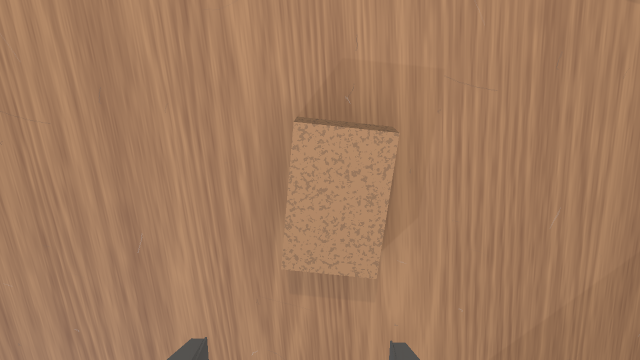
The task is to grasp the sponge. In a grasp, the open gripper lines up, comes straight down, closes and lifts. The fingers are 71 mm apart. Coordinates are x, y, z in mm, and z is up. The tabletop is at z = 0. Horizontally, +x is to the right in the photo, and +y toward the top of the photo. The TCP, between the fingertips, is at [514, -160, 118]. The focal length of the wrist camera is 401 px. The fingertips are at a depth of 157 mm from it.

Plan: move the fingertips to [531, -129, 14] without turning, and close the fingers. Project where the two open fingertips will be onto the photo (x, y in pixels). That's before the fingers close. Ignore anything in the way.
[280, 197] and [394, 199]

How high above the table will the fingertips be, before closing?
14 mm

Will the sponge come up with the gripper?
Yes

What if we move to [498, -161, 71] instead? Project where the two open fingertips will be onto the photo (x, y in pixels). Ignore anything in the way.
[203, 291] and [342, 294]

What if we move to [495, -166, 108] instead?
[169, 350] and [338, 354]
